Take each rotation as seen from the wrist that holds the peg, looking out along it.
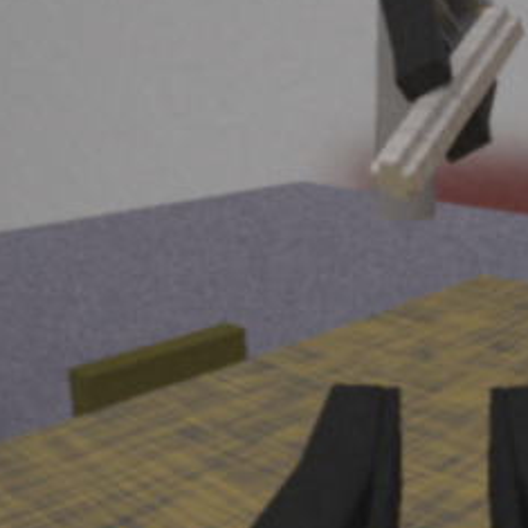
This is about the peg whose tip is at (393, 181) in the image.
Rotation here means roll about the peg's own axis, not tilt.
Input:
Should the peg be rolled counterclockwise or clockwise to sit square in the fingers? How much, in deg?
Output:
clockwise, 16°
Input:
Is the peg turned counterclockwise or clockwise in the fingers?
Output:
counterclockwise
